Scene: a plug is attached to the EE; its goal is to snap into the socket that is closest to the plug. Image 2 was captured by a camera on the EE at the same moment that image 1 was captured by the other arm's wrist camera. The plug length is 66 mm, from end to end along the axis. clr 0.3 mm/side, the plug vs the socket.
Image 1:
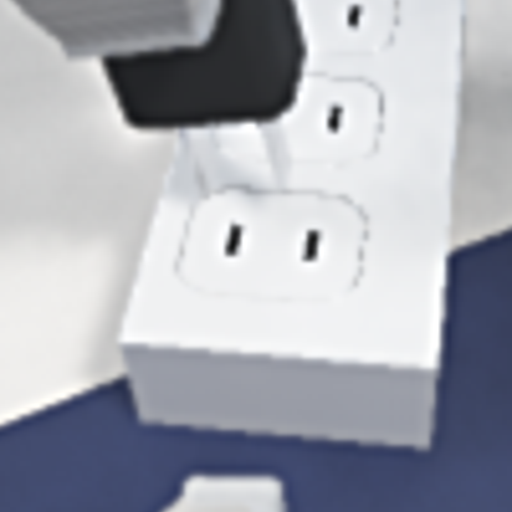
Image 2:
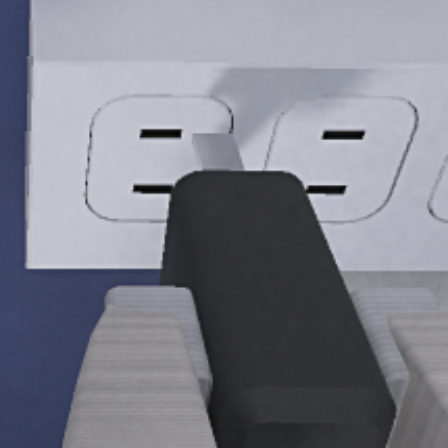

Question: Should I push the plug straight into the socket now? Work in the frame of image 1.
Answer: Not yet. Tilt the plug's rear end 9.4° right, pivoting on its tip. Move the plug 0.003 m right and 0.008 m closer to the camera. Then guide it straight in.

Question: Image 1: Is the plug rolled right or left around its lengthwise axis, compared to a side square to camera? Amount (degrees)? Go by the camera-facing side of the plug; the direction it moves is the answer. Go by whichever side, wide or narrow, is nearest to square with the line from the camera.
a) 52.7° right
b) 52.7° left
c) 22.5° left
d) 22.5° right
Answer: c

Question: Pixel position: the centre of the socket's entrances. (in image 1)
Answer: [272, 242]

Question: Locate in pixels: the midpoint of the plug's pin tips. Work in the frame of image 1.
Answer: [247, 178]

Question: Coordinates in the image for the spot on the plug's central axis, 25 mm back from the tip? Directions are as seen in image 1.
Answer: [208, 60]

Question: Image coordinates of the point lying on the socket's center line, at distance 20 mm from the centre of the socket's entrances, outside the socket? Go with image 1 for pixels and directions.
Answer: [265, 153]

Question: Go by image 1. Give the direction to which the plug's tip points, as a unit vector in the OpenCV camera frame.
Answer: [0.15, 0.56, 0.81]

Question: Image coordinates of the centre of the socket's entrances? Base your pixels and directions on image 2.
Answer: [156, 162]

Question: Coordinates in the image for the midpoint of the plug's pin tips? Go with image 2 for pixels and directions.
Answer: [207, 169]

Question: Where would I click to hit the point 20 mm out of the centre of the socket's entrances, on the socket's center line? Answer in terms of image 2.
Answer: [169, 247]

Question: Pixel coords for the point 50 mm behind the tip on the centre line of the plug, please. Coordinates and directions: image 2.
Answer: [269, 389]

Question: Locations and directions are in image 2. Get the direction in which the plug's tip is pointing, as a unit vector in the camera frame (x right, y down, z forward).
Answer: [0.01, -0.58, 0.81]

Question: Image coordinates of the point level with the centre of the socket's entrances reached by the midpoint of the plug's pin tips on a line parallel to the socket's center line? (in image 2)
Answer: [201, 141]

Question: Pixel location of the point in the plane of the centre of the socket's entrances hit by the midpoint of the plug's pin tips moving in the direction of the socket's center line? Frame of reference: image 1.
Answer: [250, 209]

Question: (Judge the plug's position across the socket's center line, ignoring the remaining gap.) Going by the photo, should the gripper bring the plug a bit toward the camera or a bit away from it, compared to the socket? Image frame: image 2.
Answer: A bit away from the camera, 3 mm.

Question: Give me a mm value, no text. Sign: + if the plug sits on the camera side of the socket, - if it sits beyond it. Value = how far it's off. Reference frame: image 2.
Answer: 3

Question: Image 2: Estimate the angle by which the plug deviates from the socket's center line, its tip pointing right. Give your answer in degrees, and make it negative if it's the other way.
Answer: -2.2

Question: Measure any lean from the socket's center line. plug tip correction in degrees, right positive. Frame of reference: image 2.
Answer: 2.2
